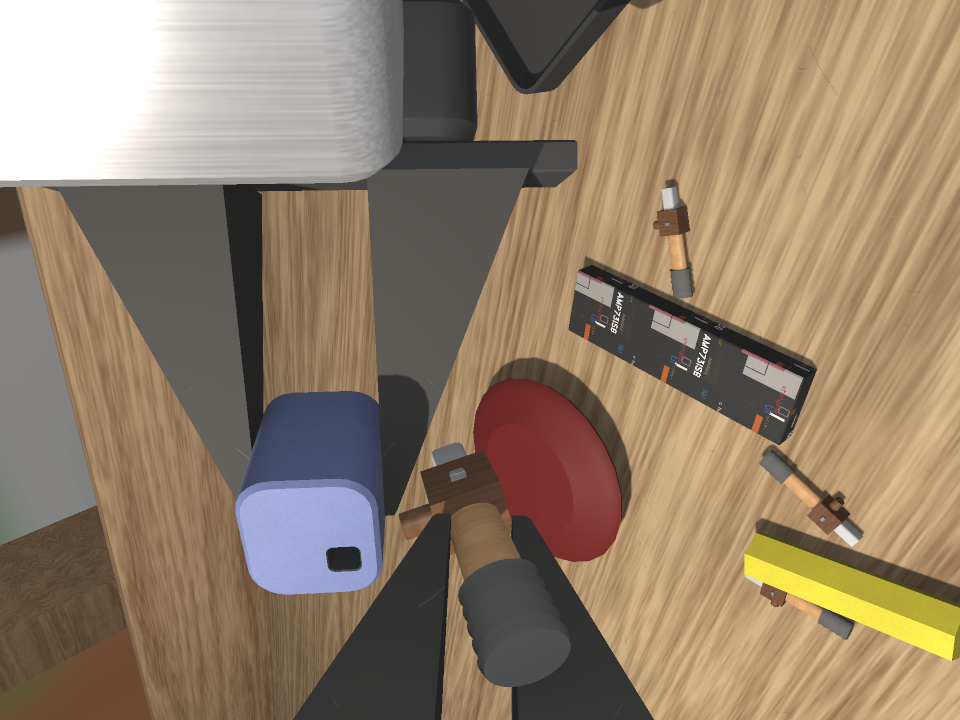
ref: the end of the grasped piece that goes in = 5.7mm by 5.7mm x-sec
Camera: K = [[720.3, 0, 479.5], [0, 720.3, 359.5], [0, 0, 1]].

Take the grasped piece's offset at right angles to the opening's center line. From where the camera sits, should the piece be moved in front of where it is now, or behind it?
behind

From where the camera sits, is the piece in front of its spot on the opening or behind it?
in front

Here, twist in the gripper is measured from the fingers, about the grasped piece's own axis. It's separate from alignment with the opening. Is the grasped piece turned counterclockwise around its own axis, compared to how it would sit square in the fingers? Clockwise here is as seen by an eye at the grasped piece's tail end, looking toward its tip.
Yes

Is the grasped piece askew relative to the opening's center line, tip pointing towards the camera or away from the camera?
Away

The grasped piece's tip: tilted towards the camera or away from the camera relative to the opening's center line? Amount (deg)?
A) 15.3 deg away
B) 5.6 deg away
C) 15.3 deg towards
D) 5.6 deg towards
A

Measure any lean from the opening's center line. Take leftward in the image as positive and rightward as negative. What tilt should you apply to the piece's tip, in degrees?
-6.1°

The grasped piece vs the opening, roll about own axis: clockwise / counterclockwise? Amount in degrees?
Counterclockwise, 14.0 deg

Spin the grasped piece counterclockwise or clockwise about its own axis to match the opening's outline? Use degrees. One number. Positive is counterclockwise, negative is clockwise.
-14.0

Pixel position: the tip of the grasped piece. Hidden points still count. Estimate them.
[449, 459]

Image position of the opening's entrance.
[344, 559]

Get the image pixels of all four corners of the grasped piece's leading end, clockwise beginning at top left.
[429, 450], [460, 439], [469, 468], [438, 478]

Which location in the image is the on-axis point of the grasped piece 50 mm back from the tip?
[522, 646]

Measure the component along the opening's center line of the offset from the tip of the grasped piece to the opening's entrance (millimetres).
2.0 mm

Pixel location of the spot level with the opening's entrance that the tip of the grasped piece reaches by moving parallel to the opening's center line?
[449, 452]
